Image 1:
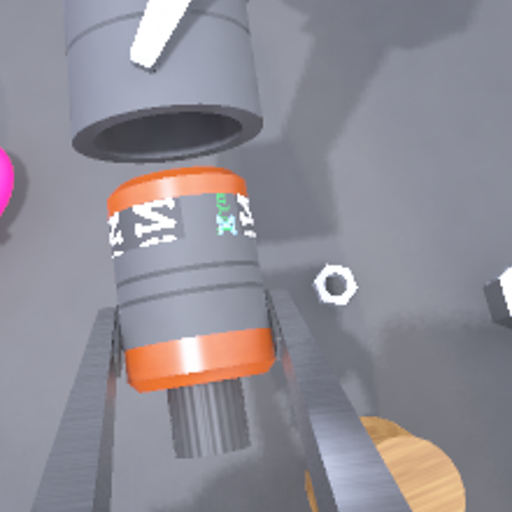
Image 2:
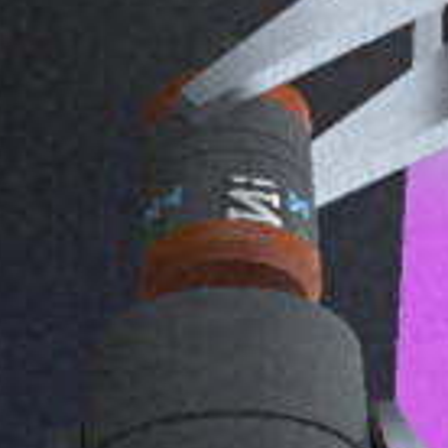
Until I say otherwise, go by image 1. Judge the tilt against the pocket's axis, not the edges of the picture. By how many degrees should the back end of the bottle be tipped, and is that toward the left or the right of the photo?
2°, toward the left.
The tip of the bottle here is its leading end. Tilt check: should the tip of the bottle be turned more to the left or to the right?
right
